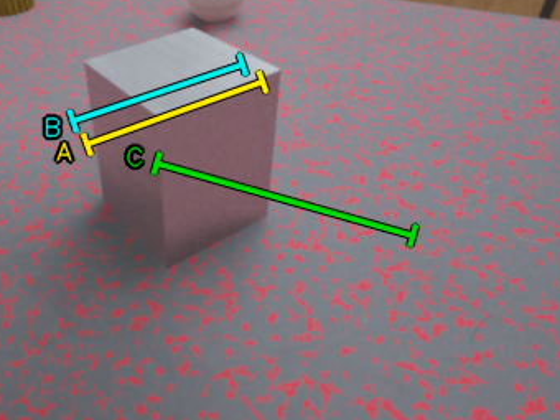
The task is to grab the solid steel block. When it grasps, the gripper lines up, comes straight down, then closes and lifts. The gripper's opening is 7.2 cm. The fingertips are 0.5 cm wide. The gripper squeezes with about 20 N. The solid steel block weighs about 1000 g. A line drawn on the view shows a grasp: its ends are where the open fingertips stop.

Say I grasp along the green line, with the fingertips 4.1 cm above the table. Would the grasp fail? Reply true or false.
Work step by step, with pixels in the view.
Open fingertips: (156, 163) and (412, 235)
Way in: a finger hits the solid steel block at (156, 103).
Answer: true
